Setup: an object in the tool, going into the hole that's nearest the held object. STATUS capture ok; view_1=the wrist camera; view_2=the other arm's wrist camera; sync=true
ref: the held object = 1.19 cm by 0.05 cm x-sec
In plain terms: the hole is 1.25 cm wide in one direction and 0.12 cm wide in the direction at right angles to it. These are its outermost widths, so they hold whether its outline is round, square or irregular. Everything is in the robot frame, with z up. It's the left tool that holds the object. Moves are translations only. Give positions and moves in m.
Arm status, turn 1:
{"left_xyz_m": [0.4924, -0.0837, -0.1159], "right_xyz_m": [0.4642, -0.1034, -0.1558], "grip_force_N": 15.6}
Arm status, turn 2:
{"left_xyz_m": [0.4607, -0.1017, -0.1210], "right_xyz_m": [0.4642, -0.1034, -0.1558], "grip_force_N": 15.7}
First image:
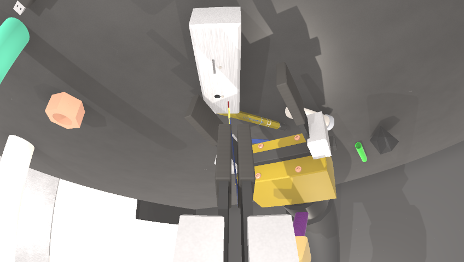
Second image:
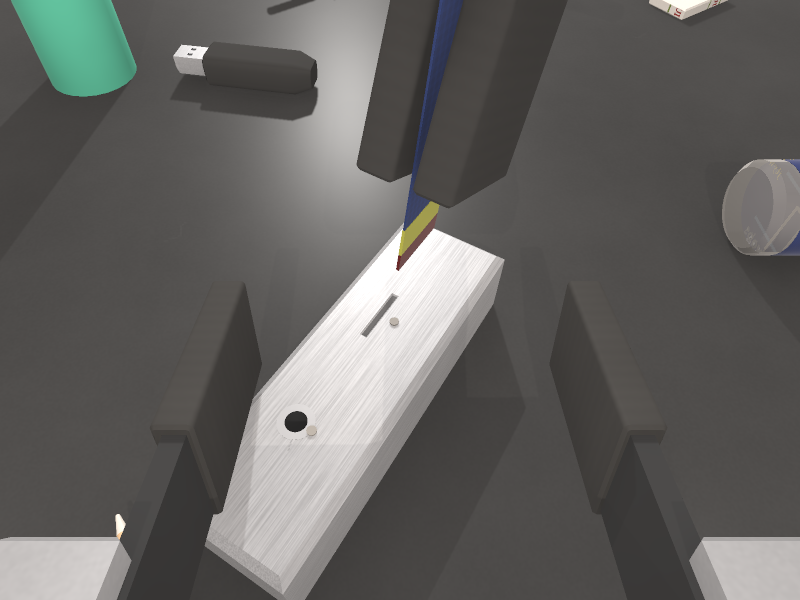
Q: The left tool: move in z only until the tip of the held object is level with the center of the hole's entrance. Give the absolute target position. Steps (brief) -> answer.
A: Now at [0.4607, -0.1017, -0.1210]
Move by [0.0000, 0.0000, -0.0286]
x: 0.4607 + 0.0000 = 0.4607
y: -0.1017 + 0.0000 = -0.1017
z: -0.1210 - 0.0286 = -0.1496
=> [0.4607, -0.1017, -0.1496]
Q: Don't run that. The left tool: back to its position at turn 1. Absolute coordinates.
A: [0.4924, -0.0837, -0.1159]
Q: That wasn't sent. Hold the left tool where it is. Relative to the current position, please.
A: [0.0000, 0.0000, 0.0000]
